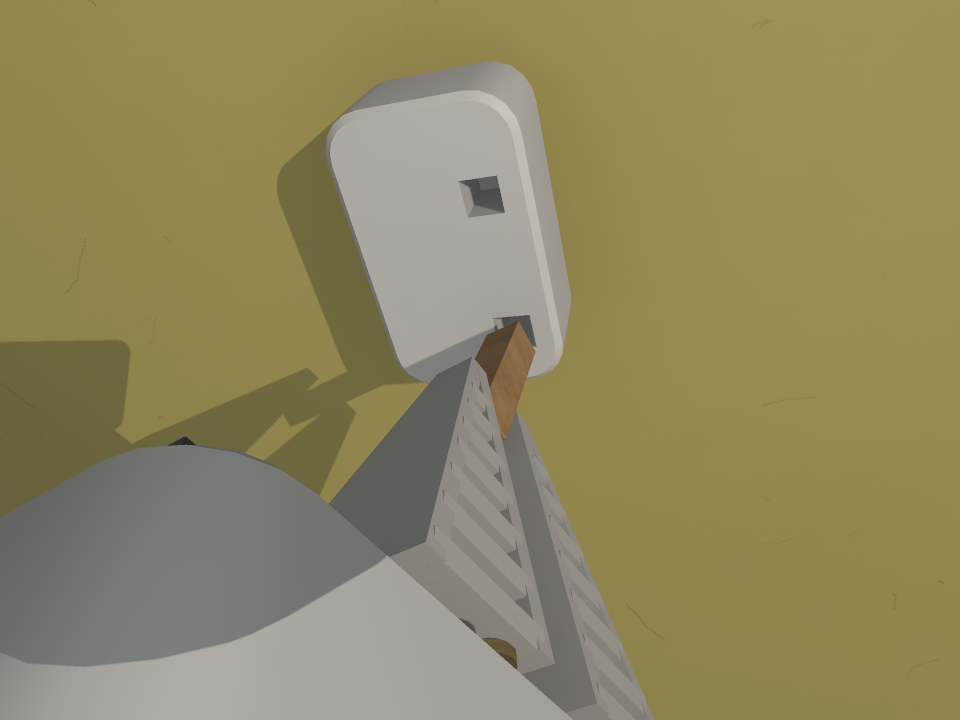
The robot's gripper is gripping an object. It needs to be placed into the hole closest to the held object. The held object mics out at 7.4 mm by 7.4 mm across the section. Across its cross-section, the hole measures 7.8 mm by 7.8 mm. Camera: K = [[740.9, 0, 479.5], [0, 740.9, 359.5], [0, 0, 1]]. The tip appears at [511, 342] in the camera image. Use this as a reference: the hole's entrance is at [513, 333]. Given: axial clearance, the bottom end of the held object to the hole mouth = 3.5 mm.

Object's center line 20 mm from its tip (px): [492, 386]
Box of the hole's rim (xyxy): [492, 315, 535, 350]
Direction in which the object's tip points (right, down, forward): [0.20, -0.42, 0.89]
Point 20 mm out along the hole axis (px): [497, 391]
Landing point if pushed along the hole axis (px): [514, 333]
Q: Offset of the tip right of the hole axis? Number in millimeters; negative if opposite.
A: 0
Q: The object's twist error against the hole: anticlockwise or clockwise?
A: The twist error is anticlockwise.
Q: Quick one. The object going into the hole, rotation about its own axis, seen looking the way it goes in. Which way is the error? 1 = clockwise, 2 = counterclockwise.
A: 2
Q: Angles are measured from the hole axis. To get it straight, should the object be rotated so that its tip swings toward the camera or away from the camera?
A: Toward the camera
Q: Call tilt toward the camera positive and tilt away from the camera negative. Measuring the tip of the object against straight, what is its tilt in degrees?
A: -10°
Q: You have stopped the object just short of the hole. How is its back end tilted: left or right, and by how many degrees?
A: Left, 3°
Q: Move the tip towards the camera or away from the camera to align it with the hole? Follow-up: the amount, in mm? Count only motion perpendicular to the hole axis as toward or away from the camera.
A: 0 mm
